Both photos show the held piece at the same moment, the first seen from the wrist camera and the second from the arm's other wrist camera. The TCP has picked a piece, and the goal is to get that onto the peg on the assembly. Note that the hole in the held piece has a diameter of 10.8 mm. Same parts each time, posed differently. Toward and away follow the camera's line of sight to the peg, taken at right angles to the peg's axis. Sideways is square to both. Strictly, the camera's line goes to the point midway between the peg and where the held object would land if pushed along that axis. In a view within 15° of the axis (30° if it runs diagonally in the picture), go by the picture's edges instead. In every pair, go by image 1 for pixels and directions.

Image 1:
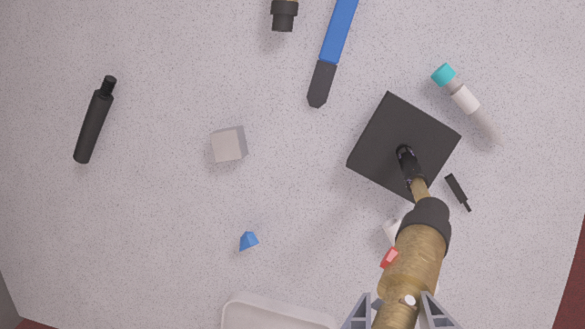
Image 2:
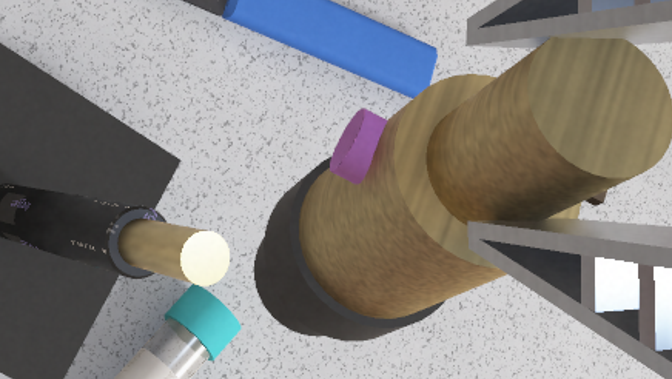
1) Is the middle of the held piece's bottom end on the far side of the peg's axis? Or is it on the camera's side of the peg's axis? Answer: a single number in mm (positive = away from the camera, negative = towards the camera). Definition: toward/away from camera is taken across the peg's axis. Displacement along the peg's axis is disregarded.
-4.4

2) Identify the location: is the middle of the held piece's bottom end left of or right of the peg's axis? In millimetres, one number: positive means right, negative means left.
1.7

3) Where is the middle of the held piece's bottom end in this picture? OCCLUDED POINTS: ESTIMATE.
[431, 212]

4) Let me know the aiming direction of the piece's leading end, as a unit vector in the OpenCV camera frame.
[0.29, -0.49, 0.82]

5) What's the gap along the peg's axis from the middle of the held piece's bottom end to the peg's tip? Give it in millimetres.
28.8 mm

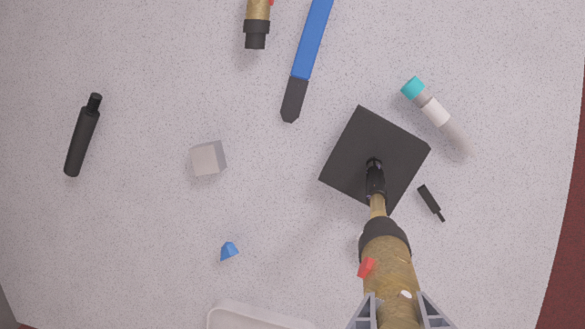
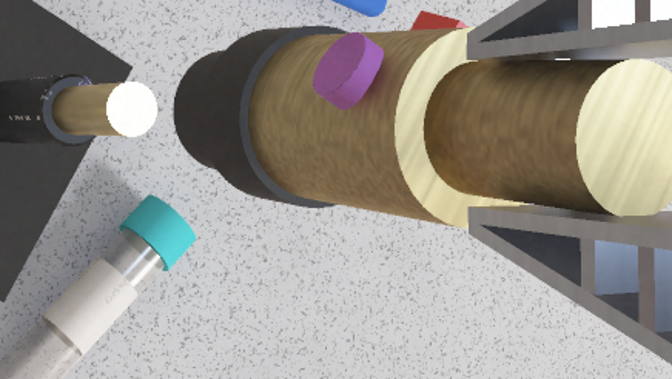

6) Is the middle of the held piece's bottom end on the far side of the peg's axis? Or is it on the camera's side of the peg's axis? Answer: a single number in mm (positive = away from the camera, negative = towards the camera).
-4.0

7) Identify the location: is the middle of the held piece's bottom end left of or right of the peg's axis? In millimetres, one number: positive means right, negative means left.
0.7

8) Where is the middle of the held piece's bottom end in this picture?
[380, 232]

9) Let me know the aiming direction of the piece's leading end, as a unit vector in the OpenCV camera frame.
[-0.07, -0.32, 0.95]

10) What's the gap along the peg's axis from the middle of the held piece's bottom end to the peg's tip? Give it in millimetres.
29.2 mm

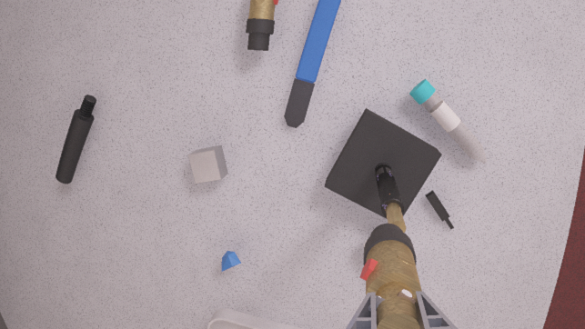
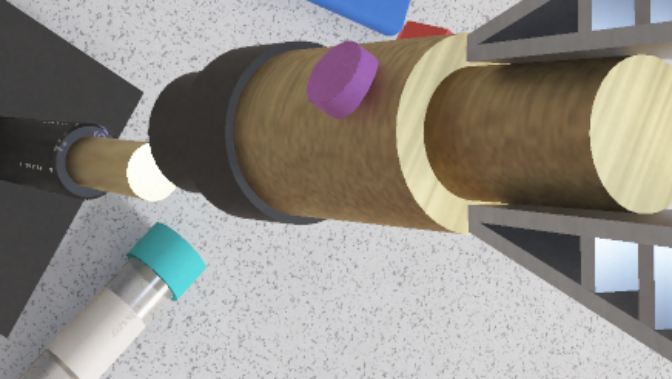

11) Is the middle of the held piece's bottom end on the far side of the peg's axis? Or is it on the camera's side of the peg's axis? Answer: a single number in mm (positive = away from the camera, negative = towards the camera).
-2.3

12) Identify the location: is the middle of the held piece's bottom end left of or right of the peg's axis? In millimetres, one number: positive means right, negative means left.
-7.0

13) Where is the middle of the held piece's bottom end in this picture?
[387, 239]

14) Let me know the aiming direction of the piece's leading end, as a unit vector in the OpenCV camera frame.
[-0.02, -0.25, 0.97]

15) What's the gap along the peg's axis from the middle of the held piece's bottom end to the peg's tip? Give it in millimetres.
15.8 mm

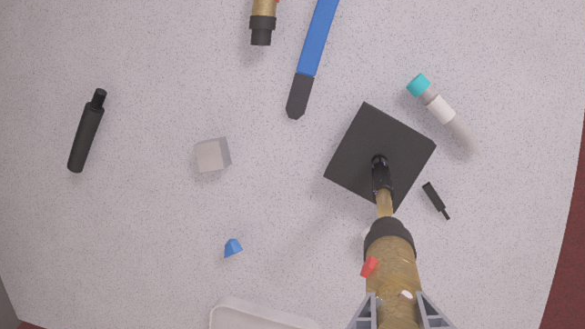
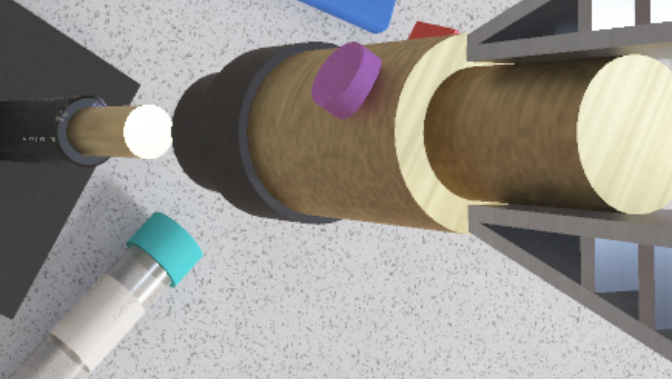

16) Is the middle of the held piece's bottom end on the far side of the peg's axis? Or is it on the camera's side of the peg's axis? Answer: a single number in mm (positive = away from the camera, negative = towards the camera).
0.0

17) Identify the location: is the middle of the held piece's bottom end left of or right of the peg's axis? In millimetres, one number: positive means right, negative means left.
0.0

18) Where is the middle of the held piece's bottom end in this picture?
[387, 232]

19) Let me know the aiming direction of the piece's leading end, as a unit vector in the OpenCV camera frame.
[-0.02, -0.32, 0.95]

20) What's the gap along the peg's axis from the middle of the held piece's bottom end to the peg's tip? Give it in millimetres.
29.6 mm
